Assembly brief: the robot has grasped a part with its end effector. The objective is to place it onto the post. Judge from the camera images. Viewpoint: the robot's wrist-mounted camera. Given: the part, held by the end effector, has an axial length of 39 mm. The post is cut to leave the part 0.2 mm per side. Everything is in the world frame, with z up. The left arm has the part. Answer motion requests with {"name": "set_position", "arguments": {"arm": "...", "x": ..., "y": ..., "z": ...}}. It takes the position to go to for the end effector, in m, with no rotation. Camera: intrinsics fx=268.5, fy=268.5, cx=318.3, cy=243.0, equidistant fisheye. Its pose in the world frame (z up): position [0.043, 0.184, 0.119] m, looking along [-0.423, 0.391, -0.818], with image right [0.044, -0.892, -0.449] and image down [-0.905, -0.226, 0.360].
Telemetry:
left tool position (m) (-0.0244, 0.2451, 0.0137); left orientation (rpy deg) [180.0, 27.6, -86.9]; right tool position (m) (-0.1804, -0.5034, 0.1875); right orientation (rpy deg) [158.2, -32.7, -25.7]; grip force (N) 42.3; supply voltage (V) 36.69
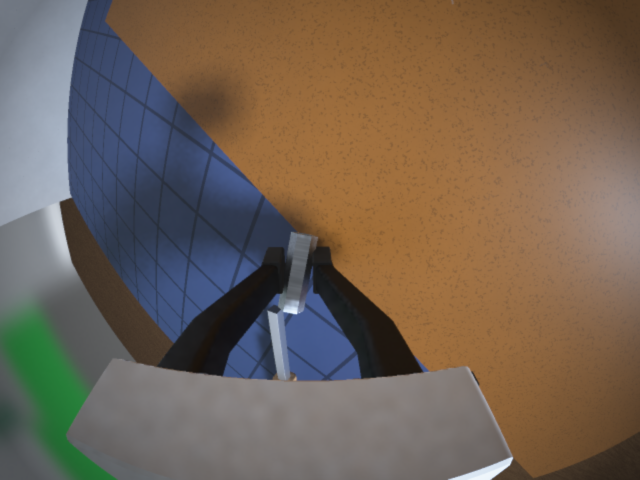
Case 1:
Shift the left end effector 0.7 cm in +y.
{"name": "set_position", "arguments": {"arm": "left", "x": -0.0244, "y": 0.2521, "z": 0.0137}}
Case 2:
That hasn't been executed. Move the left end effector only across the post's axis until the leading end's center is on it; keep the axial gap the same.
{"name": "set_position", "arguments": {"arm": "left", "x": -0.0250, "y": 0.2557, "z": 0.0130}}
